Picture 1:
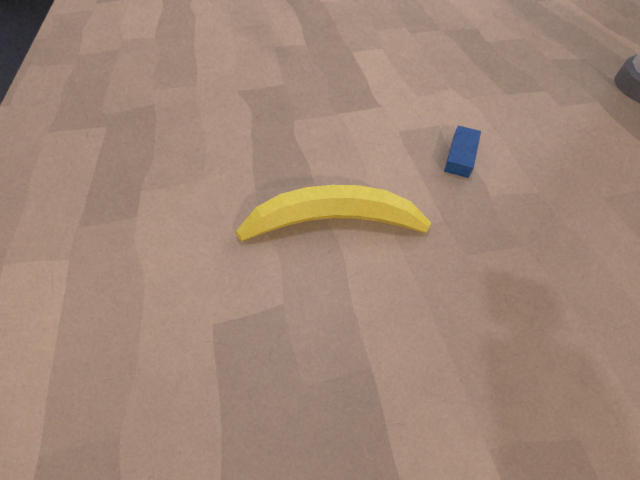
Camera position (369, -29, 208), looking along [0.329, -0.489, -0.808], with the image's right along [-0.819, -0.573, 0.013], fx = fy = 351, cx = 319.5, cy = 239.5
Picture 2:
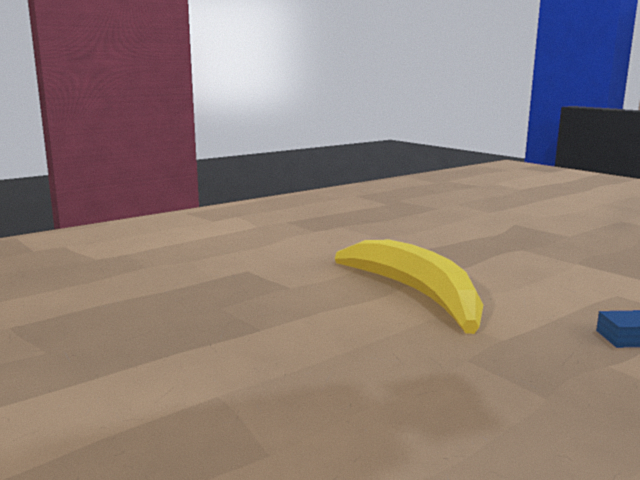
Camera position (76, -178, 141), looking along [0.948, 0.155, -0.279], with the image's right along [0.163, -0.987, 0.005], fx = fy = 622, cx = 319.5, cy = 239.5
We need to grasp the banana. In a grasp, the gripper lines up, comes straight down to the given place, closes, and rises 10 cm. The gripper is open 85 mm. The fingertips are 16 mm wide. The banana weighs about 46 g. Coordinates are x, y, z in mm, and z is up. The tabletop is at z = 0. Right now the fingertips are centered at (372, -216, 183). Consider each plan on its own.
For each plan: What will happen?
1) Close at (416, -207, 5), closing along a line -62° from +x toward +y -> It's held firmly, and lifts cleanly.
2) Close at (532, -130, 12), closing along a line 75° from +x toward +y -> The fingers miss it, and close on air.
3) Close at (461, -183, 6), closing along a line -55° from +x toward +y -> It's held firmly, and lifts cleanly.
